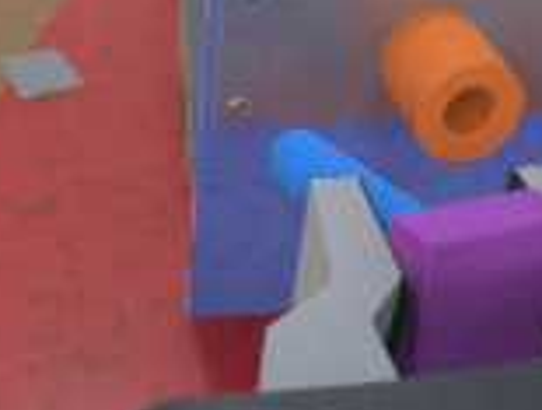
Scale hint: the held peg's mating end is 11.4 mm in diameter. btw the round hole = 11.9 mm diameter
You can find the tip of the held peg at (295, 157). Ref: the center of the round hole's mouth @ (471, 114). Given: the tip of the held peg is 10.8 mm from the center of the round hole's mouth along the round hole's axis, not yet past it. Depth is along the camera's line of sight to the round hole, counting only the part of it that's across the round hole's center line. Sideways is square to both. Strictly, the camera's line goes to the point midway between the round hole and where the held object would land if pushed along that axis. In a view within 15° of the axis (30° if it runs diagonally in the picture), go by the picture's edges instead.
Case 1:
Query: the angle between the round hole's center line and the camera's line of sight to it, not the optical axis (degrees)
41

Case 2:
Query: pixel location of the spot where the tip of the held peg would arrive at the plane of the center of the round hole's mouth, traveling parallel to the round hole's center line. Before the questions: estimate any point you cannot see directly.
(285, 126)

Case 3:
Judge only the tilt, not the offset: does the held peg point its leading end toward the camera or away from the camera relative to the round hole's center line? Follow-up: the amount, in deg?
8 deg away

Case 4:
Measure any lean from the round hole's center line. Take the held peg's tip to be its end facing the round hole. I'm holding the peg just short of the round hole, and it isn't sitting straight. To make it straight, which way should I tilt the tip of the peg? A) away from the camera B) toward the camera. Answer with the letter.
B

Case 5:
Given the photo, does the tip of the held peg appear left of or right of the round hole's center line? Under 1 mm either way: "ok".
Left

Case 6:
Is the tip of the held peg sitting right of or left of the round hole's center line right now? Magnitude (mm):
36 mm left

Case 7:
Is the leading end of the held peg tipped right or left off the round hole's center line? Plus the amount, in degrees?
18 deg left

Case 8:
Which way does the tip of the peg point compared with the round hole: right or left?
Left

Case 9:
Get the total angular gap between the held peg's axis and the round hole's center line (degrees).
20
